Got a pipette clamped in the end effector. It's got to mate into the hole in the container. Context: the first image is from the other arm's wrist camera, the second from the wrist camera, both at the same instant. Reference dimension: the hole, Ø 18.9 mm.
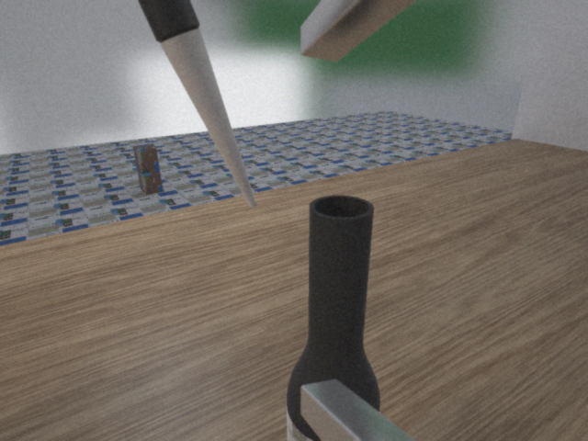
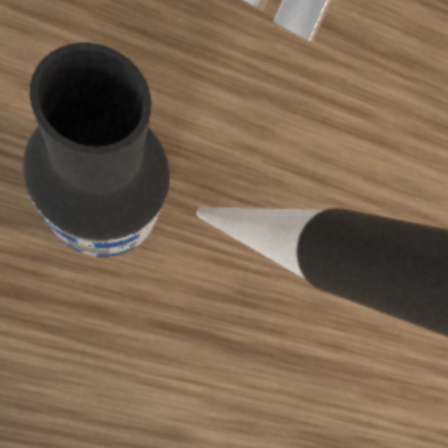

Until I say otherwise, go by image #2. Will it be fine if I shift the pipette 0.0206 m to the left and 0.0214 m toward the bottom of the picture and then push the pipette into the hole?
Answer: Not yet. That move goes the wrong way. Swing the pipette's top 15° to the left and 12° toward the top of the picture, pivoting on its tip. Shift the pipette 0.0206 m to the left and 0.0214 m toward the top of the picture. Then push it straight in.
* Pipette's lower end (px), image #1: (253, 206)
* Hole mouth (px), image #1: (341, 206)
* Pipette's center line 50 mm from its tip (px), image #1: (187, 53)
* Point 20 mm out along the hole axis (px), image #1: (343, 147)
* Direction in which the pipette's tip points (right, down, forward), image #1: [0.33, 0.84, 0.43]
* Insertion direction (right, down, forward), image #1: [0.01, 0.91, 0.41]
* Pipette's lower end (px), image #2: (202, 212)
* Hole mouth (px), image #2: (92, 98)
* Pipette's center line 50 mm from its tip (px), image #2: (317, 245)
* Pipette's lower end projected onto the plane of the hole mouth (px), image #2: (201, 213)
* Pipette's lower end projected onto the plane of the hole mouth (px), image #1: (253, 207)
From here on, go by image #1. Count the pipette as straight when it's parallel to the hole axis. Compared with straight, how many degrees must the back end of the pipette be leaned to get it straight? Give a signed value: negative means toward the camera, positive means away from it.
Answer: +3°
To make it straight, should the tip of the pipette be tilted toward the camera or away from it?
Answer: The tip should be tilted 3° toward the camera.
